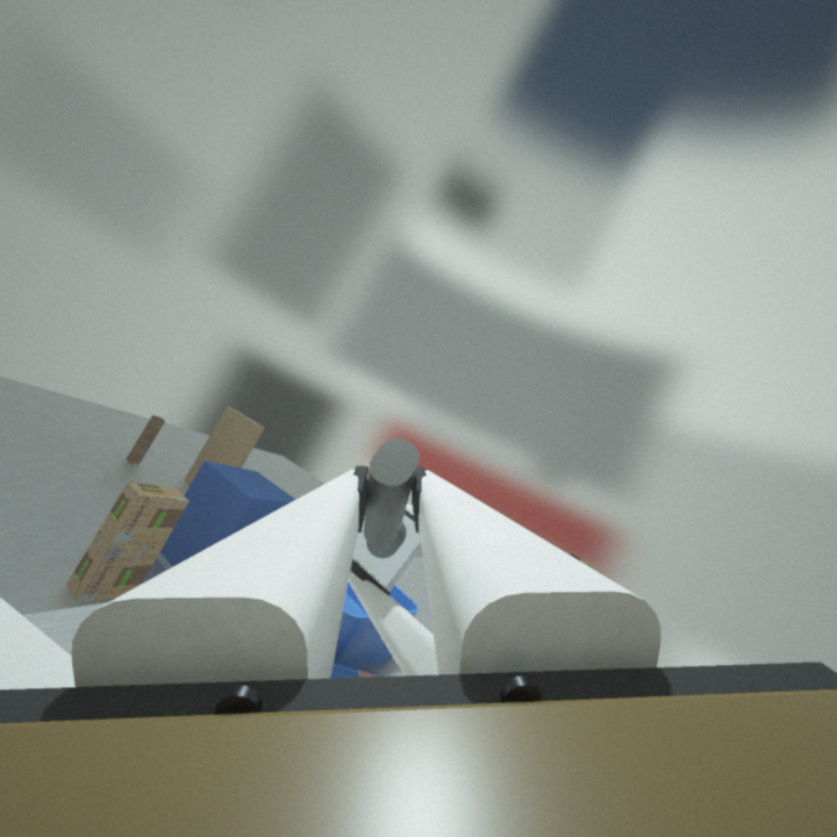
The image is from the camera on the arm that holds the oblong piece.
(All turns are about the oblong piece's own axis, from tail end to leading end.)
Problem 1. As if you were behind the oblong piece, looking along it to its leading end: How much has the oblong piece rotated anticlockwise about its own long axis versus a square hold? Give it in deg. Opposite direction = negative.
-27
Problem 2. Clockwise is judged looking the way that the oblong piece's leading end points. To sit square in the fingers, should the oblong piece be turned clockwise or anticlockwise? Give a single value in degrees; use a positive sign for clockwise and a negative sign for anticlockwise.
-27
